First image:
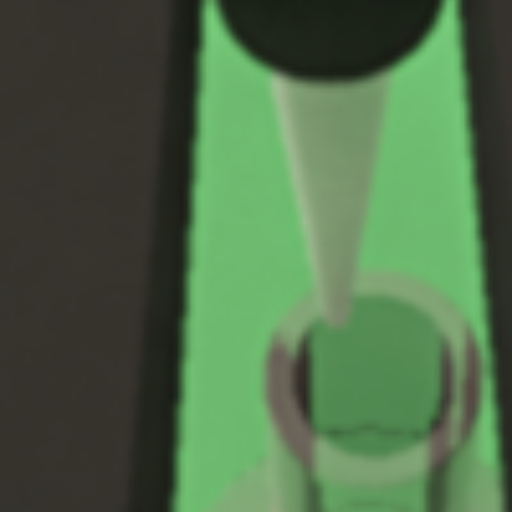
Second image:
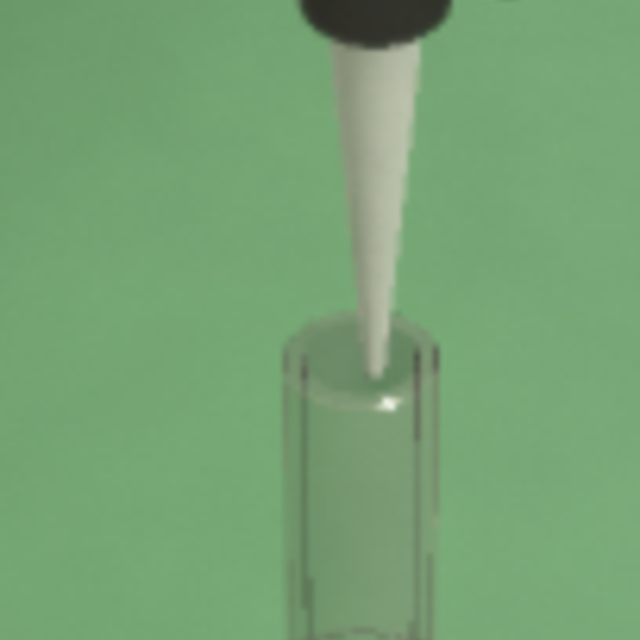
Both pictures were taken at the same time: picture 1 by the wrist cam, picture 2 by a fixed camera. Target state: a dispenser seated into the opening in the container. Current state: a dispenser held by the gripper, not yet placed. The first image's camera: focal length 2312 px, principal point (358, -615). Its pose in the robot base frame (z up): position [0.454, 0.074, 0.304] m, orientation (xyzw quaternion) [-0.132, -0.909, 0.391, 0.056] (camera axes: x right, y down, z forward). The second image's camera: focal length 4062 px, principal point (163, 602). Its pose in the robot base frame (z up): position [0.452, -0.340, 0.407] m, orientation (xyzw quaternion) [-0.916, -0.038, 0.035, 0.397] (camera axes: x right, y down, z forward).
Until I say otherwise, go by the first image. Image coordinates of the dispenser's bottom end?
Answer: (336, 315)
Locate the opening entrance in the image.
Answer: (373, 373)
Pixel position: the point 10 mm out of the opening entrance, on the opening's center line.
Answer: (374, 315)
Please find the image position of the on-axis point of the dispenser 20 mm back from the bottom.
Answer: (334, 191)
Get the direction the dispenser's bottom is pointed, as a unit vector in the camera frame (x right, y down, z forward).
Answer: [0.00, 0.73, 0.69]
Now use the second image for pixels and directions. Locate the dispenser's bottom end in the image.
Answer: (374, 371)
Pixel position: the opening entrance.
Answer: (361, 356)
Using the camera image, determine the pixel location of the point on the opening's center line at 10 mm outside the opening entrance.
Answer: (361, 285)
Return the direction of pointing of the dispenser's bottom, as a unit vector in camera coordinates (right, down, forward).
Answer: [0.03, 0.73, 0.68]
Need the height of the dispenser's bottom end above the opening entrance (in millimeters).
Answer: 2
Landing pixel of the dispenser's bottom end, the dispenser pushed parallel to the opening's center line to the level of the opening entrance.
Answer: (374, 383)
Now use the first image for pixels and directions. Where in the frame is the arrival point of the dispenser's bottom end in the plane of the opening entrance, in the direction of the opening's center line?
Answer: (336, 325)
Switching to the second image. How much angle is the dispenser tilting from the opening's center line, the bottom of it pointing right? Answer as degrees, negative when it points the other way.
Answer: 0
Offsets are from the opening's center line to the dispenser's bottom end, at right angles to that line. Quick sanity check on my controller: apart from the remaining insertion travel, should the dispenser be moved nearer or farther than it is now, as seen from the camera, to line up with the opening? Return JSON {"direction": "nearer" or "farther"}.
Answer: {"direction": "farther"}
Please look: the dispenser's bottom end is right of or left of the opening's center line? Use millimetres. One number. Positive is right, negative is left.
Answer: 1
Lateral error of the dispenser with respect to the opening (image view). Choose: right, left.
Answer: Right
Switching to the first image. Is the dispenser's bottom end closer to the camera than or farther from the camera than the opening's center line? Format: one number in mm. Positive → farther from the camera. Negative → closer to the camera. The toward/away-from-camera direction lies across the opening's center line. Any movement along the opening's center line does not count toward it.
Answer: 4
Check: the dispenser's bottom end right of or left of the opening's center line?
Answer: Left
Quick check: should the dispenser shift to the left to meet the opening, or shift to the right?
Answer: It should shift to the right.
